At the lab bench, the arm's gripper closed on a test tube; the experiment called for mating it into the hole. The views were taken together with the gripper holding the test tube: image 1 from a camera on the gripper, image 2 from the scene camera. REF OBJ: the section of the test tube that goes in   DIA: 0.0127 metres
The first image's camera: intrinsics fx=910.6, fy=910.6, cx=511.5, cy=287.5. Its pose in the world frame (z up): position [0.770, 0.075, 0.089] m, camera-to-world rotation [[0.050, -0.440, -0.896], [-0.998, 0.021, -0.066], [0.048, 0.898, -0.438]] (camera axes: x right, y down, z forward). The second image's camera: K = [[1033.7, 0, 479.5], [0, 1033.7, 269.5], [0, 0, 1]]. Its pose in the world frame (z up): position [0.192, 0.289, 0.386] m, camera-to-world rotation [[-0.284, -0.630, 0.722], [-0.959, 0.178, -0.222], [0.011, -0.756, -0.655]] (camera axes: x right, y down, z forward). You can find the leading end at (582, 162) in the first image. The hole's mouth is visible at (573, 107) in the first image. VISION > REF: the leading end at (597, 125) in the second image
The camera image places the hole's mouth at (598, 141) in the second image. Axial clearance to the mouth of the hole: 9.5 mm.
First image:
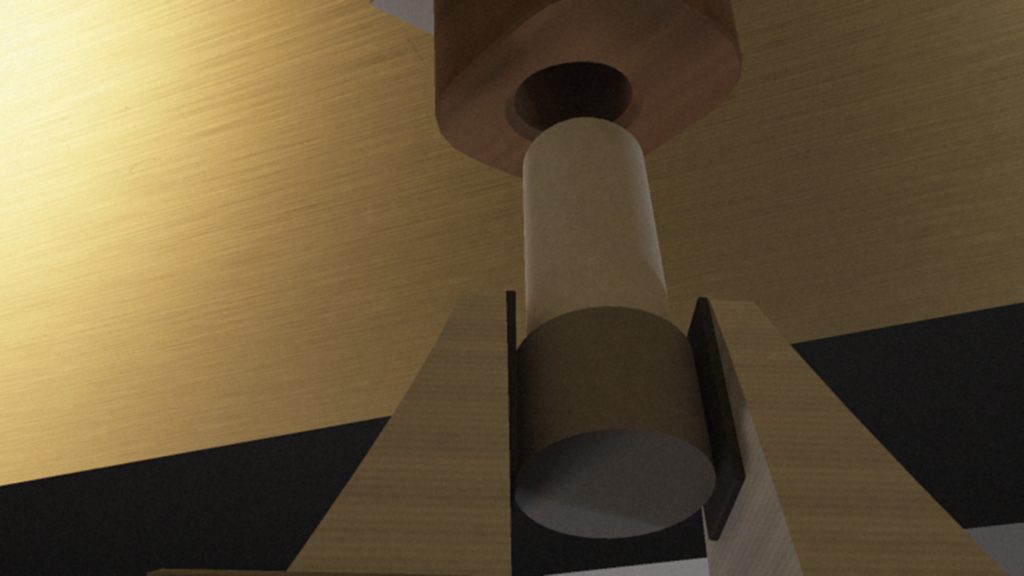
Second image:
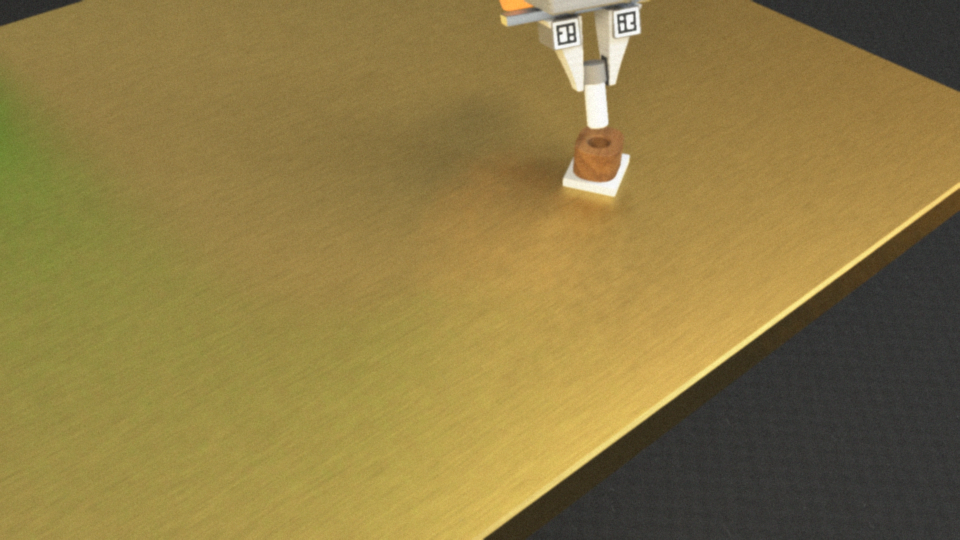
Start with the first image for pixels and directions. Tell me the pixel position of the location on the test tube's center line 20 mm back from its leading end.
(595, 299)

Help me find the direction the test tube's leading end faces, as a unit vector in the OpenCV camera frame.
[-0.01, -0.72, 0.70]

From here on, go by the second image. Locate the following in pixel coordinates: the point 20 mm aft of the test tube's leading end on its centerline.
(595, 94)

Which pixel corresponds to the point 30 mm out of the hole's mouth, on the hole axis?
(603, 99)

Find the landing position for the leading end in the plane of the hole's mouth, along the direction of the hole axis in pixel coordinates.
(596, 138)

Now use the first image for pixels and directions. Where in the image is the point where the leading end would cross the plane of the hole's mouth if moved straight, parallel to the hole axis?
(575, 89)

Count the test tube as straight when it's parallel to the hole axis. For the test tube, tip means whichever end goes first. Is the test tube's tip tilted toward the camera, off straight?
No.

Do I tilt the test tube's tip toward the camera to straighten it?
Yes.

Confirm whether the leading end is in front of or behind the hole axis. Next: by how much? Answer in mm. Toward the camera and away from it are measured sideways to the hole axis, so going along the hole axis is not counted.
3.2 mm in front

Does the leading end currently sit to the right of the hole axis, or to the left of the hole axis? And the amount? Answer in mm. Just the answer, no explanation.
0.4 mm right

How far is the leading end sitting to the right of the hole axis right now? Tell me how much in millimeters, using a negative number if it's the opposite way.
+0.4
